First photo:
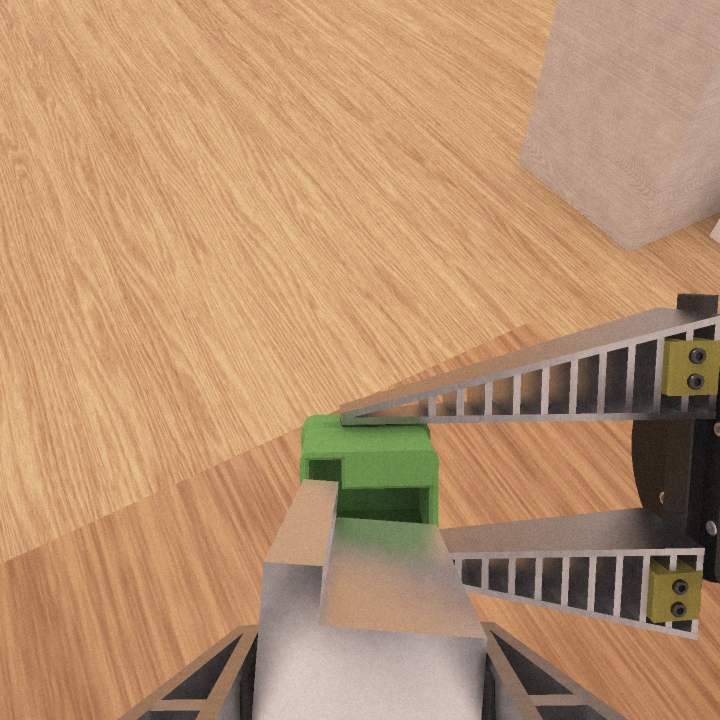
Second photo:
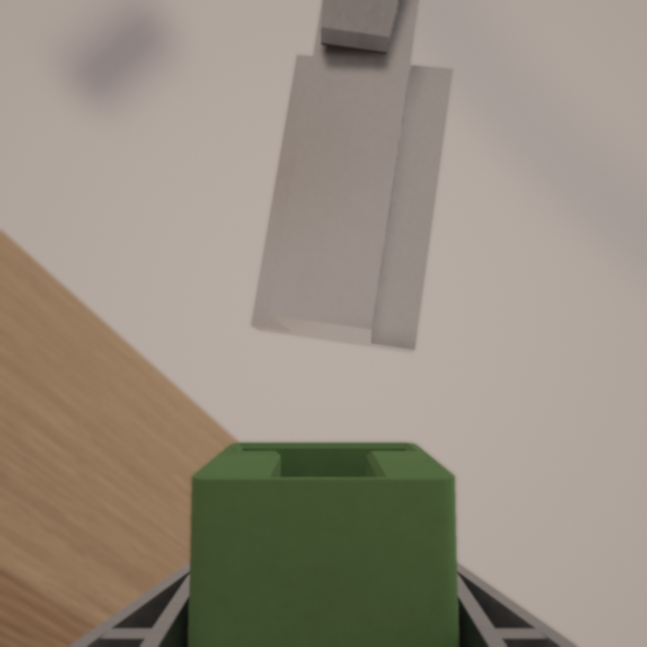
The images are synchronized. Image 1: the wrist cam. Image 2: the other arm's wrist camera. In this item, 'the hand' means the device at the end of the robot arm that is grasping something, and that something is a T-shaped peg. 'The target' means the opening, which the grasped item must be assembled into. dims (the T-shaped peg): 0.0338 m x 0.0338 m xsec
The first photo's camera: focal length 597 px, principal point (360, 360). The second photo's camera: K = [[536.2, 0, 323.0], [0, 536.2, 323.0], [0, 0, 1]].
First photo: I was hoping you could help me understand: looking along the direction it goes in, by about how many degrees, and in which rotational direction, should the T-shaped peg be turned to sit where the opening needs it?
5° counterclockwise

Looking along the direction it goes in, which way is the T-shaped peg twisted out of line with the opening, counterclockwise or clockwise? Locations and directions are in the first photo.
It's twisted 5° clockwise out of line.

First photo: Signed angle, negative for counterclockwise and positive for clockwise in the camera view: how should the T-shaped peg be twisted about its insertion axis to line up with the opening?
-5°

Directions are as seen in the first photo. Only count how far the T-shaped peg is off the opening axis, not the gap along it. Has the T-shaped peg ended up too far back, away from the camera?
No

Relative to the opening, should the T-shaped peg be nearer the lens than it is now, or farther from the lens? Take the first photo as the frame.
Farther

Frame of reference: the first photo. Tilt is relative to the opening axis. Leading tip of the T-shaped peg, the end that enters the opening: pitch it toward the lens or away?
Toward the lens

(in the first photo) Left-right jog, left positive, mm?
-1.8 mm

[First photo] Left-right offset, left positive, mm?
1.8 mm

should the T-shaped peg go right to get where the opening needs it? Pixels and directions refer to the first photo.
yes
